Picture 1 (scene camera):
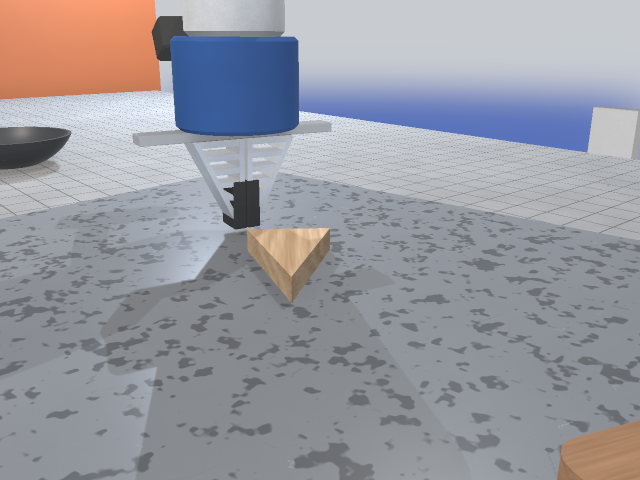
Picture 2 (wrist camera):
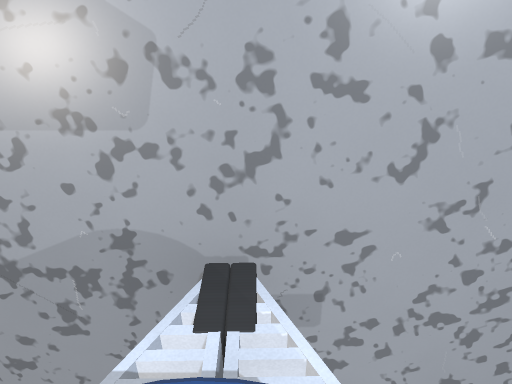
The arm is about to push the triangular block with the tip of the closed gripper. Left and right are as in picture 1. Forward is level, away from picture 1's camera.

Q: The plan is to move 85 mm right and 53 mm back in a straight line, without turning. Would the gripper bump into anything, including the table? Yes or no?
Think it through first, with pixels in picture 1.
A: Path of the gripper's tip: [241, 223] to [380, 251]
Height above the table: 6 mm to 6 mm
After 43 mm, a finger hits the triangular block at [288, 228].
Answer: Yes
